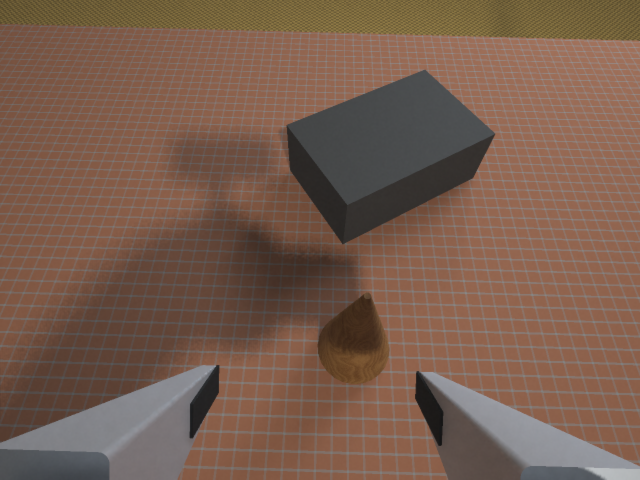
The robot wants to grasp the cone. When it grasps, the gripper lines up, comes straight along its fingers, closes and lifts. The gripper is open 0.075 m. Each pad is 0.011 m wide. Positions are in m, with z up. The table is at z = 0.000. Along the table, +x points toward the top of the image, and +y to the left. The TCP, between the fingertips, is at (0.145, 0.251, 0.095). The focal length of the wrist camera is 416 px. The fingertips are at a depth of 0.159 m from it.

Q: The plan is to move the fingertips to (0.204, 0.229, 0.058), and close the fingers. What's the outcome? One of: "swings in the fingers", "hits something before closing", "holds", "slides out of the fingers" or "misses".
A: holds

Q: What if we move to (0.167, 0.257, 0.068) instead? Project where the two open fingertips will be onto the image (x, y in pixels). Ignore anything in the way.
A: (224, 344) and (385, 349)

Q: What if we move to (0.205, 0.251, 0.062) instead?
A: (245, 274) and (389, 278)

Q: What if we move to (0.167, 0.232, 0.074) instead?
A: (276, 341) and (442, 346)

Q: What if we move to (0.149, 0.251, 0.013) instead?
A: (248, 405) and (384, 409)
